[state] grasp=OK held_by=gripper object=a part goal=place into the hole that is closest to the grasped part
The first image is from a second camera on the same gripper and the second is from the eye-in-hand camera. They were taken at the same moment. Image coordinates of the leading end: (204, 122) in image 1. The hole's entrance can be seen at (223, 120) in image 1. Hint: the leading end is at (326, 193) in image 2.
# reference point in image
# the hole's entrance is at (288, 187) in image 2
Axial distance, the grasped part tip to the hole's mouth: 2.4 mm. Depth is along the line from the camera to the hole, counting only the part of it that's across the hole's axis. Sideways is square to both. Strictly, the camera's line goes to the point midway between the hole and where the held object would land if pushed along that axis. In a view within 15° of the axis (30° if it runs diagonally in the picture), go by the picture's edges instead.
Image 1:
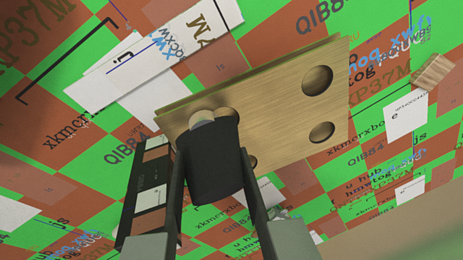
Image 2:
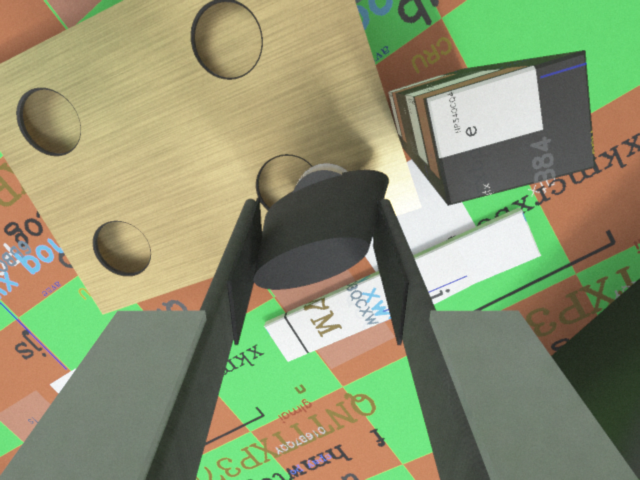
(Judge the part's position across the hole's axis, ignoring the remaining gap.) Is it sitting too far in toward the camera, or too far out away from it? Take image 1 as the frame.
Too far in toward the camera
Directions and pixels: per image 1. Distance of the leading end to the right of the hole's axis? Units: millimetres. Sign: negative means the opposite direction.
-13.5
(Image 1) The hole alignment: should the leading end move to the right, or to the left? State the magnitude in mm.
13.5 mm right
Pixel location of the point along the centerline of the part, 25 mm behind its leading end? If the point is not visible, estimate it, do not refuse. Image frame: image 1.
(208, 146)
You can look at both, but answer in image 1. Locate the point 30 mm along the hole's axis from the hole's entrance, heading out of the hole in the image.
(232, 148)
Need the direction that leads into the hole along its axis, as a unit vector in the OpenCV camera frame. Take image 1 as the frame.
[-0.21, -0.59, 0.78]
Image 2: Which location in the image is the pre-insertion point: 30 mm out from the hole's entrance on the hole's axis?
(272, 211)
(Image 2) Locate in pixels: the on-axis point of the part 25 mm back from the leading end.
(321, 214)
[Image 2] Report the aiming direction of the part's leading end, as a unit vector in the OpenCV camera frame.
[0.08, -0.35, 0.94]
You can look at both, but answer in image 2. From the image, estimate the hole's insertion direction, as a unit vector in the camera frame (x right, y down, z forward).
[0.08, -0.35, 0.94]
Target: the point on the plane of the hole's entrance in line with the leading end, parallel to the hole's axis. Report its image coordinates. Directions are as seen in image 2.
(327, 192)
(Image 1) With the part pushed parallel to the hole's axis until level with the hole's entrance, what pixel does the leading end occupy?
(204, 121)
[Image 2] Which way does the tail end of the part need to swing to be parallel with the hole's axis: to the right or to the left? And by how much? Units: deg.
0°
